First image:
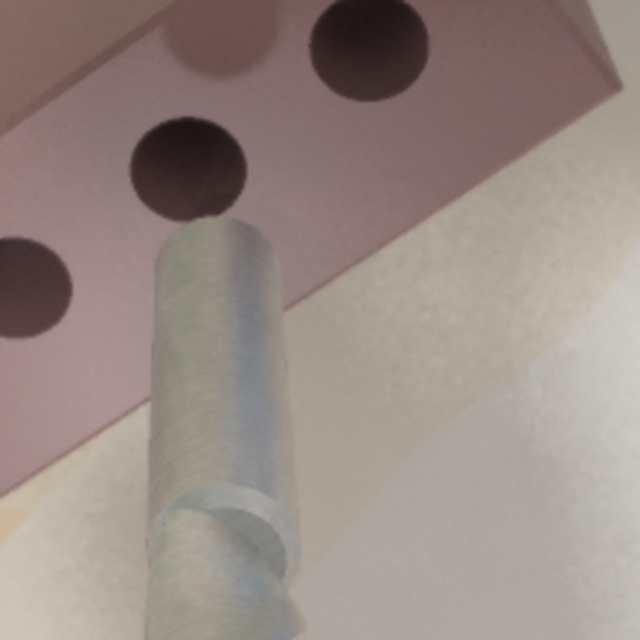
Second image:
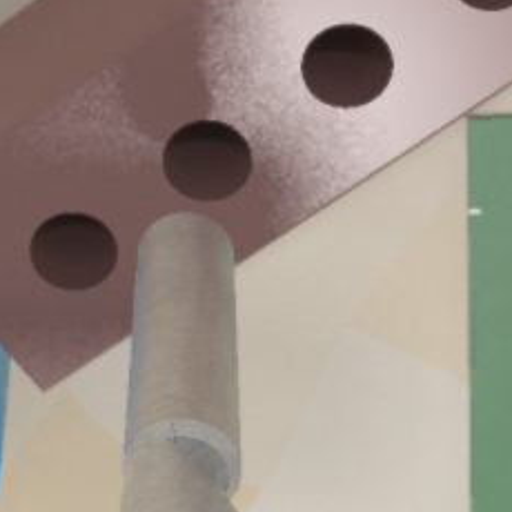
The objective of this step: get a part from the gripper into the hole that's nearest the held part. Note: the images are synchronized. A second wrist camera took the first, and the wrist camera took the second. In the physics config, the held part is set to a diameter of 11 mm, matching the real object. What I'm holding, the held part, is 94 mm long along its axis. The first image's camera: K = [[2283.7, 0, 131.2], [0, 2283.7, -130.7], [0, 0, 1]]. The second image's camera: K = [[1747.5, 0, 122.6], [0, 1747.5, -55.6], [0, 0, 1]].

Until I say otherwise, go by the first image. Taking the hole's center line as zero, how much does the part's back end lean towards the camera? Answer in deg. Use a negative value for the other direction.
0
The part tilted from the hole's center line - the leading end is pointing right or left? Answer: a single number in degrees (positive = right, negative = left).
0
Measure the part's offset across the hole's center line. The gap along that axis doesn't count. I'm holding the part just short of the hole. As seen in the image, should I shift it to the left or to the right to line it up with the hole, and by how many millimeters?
To the left, 2.7 mm
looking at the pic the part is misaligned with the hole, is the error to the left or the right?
to the right
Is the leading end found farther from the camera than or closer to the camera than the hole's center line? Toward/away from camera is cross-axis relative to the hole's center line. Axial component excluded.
closer
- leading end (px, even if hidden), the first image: (217, 266)
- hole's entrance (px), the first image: (188, 170)
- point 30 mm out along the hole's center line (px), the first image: (185, 330)
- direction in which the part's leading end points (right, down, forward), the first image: [0.02, -0.32, 0.95]
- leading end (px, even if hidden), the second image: (185, 251)
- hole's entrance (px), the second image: (207, 161)
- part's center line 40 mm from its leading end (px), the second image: (182, 462)
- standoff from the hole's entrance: 2.11 cm
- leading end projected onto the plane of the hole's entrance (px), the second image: (186, 169)
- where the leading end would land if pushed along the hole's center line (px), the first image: (216, 159)
